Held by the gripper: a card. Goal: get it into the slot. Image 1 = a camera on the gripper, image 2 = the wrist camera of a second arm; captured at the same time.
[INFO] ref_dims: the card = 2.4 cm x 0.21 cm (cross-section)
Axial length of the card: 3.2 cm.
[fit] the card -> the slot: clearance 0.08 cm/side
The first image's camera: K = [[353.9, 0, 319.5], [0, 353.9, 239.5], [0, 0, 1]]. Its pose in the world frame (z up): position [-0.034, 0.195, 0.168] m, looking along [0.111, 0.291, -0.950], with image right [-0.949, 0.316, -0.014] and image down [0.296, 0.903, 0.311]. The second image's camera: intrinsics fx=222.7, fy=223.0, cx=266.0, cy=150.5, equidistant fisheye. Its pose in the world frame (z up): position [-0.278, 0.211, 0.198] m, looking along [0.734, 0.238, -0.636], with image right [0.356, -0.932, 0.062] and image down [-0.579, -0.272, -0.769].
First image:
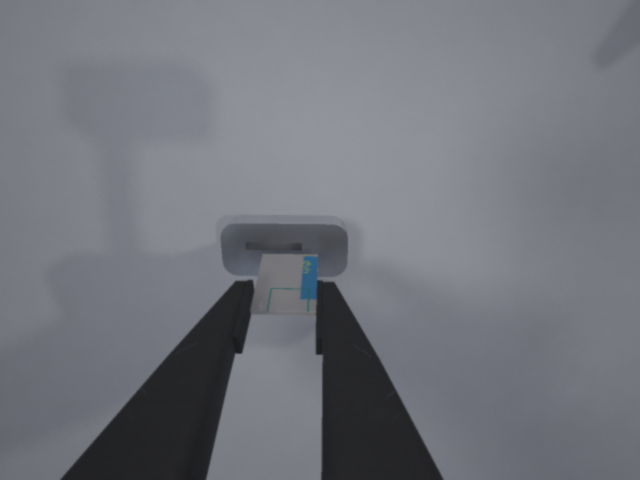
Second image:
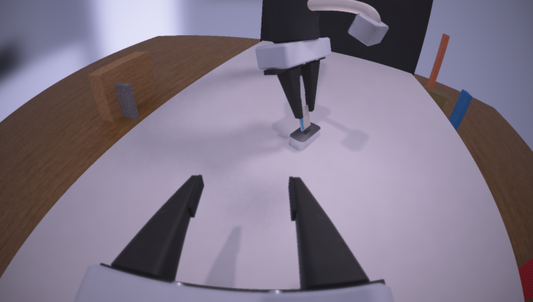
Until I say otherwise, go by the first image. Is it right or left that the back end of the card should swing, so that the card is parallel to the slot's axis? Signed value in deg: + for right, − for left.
-6
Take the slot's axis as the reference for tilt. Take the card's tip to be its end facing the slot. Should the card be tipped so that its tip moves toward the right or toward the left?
Its tip should move toward the right.
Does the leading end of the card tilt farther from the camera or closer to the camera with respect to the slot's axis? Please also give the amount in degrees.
closer, 19 deg
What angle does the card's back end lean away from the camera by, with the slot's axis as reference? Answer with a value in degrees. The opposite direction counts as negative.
19
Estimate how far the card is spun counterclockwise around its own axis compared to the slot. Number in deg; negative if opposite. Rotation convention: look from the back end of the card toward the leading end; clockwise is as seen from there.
0
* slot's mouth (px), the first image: [273, 246]
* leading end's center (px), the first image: [290, 255]
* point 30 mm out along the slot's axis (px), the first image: [262, 272]
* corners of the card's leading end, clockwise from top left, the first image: [262, 253], [318, 254], [318, 257], [263, 257]
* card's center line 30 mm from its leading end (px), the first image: [283, 309]
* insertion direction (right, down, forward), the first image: [0.01, -0.31, 0.95]
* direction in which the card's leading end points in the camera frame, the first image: [0.02, -0.62, 0.78]
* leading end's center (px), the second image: [306, 128]
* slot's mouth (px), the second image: [308, 130]
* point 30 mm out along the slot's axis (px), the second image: [312, 113]
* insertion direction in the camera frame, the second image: [-0.06, 0.77, 0.64]
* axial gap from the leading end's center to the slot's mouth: 8.0 mm
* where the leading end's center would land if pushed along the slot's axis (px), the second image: [305, 132]
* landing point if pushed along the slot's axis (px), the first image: [292, 249]
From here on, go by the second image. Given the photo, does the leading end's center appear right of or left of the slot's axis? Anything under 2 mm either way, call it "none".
left
